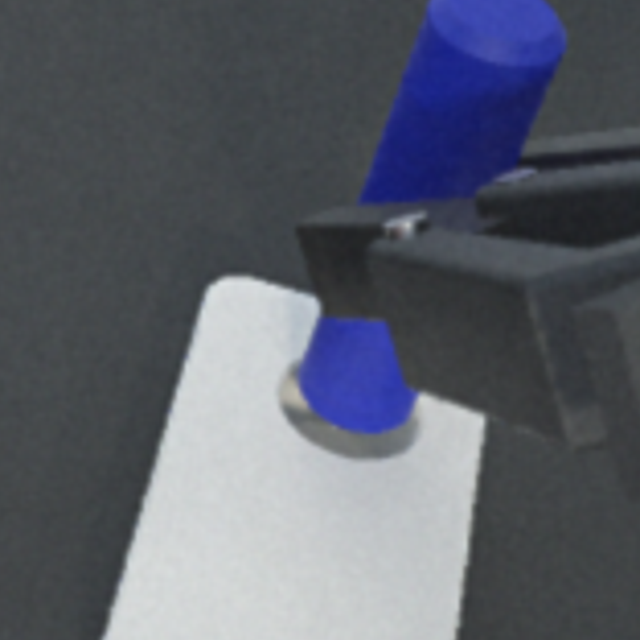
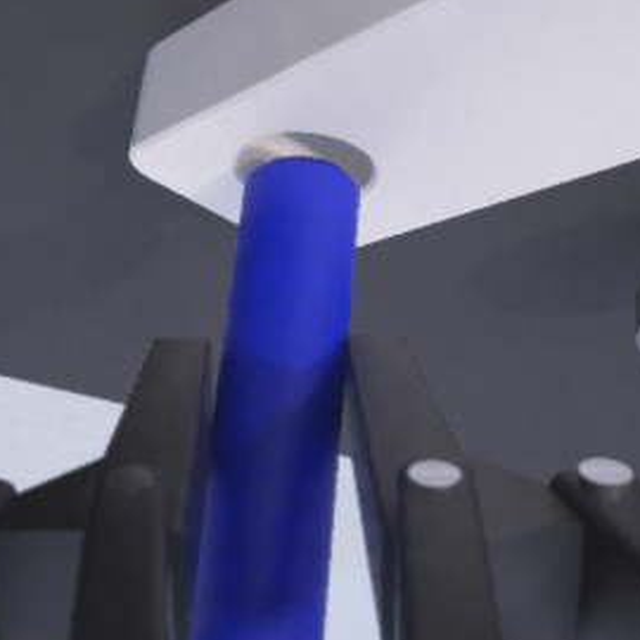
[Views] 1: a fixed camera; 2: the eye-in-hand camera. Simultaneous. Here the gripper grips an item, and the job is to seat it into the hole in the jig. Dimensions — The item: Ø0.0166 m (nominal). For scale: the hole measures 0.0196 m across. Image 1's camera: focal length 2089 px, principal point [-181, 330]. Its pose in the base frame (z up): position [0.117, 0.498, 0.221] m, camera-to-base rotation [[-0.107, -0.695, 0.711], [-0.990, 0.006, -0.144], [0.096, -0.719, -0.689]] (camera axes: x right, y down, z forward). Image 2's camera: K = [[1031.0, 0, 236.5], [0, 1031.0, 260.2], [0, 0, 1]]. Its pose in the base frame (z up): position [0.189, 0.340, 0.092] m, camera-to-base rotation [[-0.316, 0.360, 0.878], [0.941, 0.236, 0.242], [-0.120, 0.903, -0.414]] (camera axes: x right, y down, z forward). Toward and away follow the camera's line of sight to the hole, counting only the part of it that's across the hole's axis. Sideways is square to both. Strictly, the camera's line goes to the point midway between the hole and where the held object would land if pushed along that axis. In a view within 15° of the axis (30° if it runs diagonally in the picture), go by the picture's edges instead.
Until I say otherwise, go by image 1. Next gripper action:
It's lined up and straight, so guide it straight in.
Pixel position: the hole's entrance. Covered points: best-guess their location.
[349, 405]
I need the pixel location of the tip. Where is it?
[351, 399]
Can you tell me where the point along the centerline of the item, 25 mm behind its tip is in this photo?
[403, 266]
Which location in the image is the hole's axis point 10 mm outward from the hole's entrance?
[369, 354]
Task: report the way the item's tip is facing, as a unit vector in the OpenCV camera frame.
[-0.10, 0.72, 0.69]
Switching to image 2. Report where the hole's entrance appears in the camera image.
[304, 171]
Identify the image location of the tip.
[303, 178]
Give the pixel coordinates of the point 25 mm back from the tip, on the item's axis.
[285, 342]
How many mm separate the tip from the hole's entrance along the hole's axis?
1 mm
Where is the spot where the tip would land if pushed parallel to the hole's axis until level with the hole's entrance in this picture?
[304, 171]
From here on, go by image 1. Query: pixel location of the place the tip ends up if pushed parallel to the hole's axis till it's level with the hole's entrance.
[349, 404]
